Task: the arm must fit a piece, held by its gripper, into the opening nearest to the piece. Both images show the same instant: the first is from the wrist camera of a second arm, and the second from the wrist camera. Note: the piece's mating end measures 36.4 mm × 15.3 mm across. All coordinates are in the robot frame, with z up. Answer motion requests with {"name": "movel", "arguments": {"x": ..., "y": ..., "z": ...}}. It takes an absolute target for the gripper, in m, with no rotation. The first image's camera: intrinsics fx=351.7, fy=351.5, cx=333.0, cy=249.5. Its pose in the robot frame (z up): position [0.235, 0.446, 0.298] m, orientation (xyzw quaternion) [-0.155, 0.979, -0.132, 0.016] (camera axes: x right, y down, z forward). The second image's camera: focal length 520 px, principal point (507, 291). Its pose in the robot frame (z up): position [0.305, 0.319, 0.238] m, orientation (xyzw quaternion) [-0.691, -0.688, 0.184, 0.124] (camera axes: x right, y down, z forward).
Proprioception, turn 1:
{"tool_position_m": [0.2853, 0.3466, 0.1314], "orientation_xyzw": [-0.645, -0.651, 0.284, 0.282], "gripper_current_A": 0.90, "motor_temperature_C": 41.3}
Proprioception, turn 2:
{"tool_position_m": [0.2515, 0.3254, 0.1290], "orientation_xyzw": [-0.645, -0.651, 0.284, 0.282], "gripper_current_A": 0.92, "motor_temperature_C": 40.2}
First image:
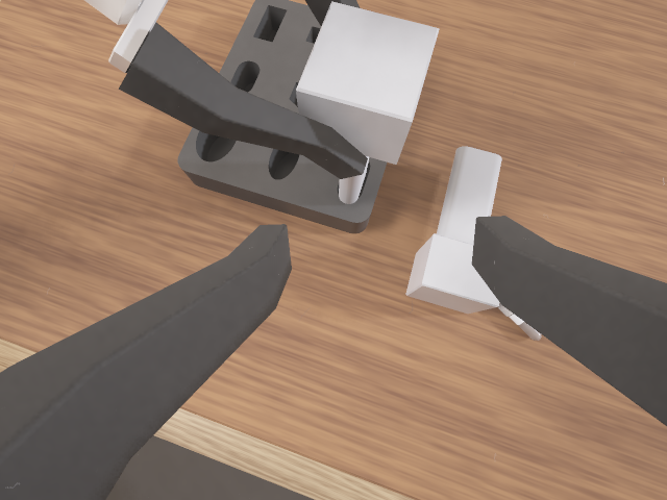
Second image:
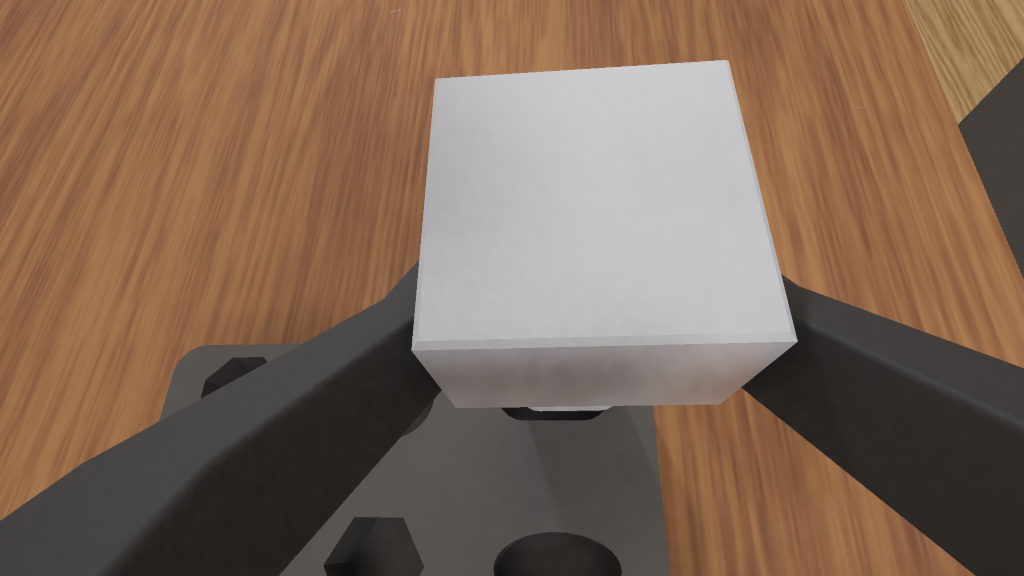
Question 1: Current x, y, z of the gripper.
[0.2515, 0.3254, 0.1290]

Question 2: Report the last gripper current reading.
0.92 A
